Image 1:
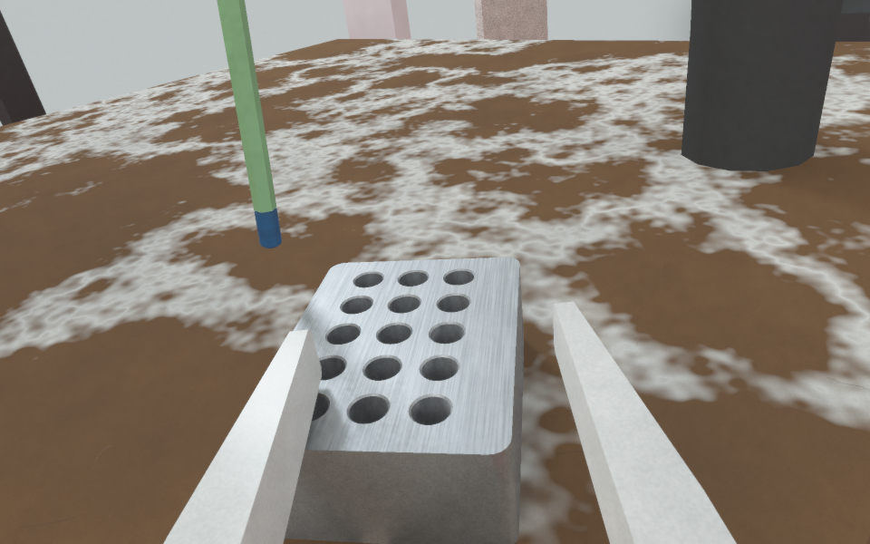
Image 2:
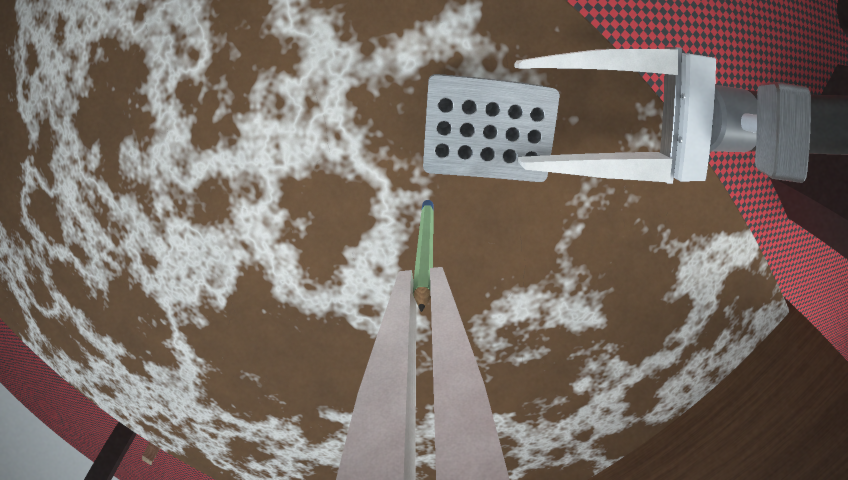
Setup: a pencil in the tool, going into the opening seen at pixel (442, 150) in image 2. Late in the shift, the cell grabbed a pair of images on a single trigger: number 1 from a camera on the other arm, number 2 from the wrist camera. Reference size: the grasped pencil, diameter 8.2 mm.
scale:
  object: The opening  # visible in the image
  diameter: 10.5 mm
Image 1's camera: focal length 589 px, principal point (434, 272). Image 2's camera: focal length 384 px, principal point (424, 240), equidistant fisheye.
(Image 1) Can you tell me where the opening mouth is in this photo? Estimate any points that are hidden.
(368, 279)
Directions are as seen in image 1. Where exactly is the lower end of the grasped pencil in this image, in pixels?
(271, 244)
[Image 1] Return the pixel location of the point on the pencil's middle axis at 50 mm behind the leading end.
(249, 112)
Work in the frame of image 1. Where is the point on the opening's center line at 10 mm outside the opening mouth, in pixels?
(363, 255)
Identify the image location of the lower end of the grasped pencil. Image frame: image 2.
(427, 204)
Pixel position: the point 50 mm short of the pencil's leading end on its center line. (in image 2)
(426, 226)
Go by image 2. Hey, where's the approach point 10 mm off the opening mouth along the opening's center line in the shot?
(442, 154)
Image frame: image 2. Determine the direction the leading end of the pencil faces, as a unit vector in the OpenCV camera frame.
[0.02, -0.35, 0.94]
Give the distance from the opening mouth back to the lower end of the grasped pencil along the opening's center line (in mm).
11.7 mm
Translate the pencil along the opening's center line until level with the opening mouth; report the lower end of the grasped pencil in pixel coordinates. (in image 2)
(427, 199)
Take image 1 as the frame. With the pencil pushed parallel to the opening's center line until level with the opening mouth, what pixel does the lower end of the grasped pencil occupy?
(279, 271)
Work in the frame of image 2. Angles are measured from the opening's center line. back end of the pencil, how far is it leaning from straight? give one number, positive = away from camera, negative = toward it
-6°
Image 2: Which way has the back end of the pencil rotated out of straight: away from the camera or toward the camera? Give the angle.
Toward the camera, 6°
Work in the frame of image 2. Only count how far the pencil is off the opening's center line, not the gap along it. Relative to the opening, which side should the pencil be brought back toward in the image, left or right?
Right
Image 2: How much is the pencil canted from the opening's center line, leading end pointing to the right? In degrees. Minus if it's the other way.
0
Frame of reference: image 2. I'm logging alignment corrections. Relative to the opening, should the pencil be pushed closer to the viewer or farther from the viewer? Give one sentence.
It should be pushed closer to the viewer.
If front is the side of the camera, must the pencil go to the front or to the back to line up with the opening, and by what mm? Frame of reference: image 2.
To the front, 37.0 mm.
